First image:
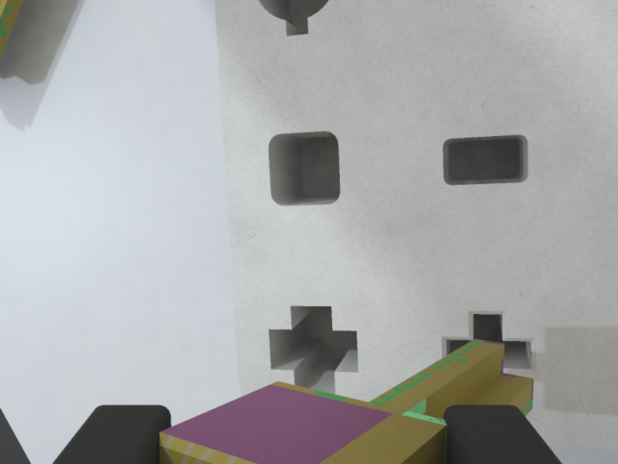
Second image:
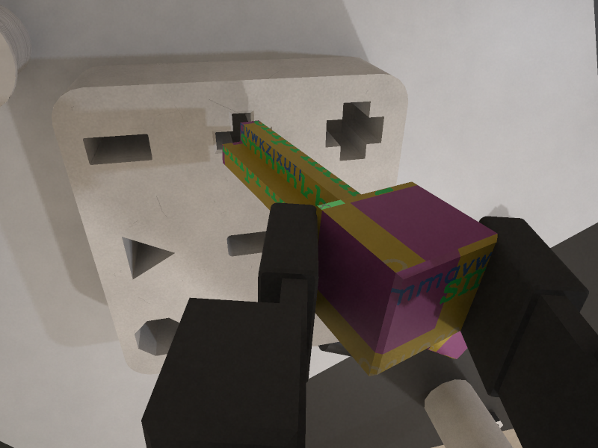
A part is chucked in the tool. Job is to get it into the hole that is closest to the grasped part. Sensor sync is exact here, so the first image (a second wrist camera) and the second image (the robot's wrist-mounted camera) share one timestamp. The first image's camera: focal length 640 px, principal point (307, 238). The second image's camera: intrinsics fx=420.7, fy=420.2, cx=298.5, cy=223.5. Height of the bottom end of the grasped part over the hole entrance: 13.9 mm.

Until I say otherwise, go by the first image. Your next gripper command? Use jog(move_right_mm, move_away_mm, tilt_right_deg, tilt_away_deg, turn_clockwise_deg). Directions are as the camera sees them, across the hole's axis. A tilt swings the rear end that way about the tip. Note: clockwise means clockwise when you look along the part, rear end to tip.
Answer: jog(0.5, -2.0, 18, 4, -3)
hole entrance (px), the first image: (488, 355)
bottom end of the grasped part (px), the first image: (487, 384)
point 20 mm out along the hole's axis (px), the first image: (489, 385)
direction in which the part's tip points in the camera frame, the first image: [0.55, -0.07, 0.83]
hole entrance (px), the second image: (243, 140)
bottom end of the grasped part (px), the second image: (249, 149)
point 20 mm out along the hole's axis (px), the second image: (250, 162)
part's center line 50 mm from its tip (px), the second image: (341, 227)
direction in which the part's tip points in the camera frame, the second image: [-0.52, -0.50, 0.69]
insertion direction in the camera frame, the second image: [-0.23, -0.52, 0.83]
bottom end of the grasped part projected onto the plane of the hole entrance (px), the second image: (244, 134)
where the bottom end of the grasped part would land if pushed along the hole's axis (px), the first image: (486, 364)
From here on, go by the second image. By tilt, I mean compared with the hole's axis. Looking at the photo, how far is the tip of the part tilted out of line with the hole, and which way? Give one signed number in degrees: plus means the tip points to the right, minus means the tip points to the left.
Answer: -17°
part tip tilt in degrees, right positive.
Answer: -17
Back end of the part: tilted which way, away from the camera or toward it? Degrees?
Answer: Away from the camera, 8°
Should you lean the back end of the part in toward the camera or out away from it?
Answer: toward
